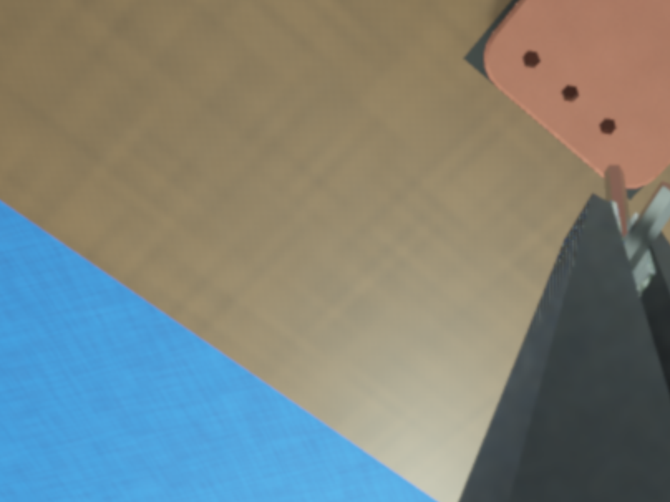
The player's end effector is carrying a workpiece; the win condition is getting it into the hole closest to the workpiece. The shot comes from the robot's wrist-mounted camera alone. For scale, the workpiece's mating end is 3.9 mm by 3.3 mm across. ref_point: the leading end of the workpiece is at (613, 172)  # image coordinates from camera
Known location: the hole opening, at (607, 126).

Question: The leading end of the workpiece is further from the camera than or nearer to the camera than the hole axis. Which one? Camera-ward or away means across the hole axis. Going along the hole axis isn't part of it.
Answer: further

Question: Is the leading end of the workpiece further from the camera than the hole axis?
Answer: yes

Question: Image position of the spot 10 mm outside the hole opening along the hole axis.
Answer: (610, 138)

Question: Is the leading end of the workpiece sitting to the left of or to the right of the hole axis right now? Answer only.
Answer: left

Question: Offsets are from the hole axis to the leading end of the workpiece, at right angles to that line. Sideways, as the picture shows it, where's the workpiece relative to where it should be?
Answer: Too far left

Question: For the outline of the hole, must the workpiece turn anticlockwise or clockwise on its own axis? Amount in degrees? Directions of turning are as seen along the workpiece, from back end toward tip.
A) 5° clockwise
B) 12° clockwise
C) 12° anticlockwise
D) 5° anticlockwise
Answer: B

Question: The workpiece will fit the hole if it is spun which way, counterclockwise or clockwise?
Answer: clockwise

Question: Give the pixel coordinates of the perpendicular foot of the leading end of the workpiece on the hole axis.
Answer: (617, 167)

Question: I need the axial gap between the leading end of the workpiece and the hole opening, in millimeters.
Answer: 31

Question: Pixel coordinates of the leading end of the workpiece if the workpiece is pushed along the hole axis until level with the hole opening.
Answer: (604, 130)

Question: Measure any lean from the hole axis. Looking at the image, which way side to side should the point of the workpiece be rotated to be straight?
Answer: Left

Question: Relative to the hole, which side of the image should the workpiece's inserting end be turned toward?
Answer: Left

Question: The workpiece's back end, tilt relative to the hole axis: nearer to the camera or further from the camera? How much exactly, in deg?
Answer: 1° further
